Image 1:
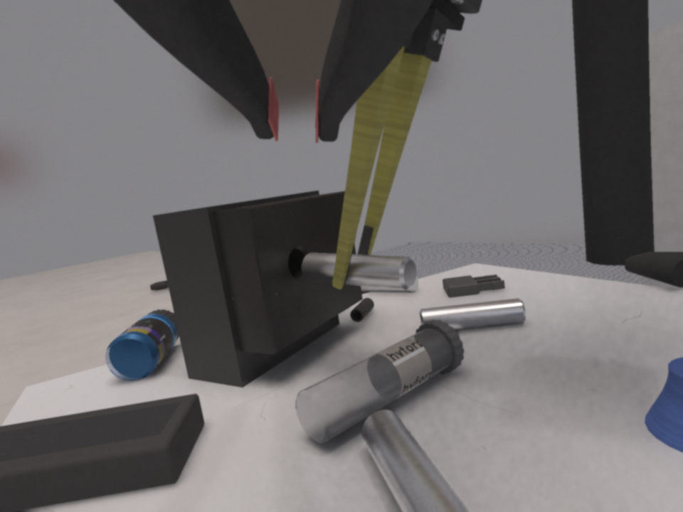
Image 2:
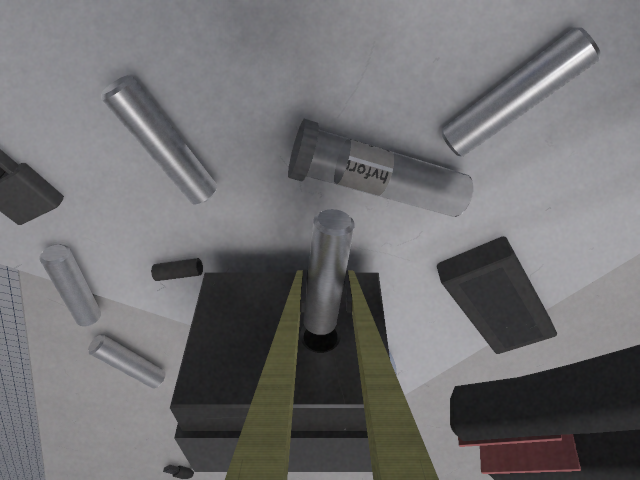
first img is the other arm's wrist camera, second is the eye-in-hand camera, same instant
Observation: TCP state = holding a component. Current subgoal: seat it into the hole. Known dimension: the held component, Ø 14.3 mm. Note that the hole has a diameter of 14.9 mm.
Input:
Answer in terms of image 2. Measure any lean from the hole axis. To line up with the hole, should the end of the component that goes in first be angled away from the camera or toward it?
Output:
away
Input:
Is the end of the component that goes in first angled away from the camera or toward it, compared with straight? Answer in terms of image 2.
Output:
toward
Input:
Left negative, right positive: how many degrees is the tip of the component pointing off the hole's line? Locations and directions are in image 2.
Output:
-5°
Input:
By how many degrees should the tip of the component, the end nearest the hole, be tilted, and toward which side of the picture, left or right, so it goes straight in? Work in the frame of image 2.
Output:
5° to the right
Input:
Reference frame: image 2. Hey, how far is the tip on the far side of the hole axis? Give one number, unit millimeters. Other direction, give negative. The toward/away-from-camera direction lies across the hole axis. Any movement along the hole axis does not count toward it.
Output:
2.2
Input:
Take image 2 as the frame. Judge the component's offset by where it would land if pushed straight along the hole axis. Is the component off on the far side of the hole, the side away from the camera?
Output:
Yes
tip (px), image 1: [309, 266]
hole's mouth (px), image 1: [299, 263]
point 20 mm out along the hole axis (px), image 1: [332, 261]
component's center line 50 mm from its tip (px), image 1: [396, 272]
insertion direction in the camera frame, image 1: [-0.84, 0.04, 0.54]
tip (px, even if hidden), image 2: [319, 323]
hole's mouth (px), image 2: [320, 334]
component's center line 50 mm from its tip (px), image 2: [332, 233]
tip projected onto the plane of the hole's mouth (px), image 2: [319, 330]
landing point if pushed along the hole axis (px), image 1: [300, 267]
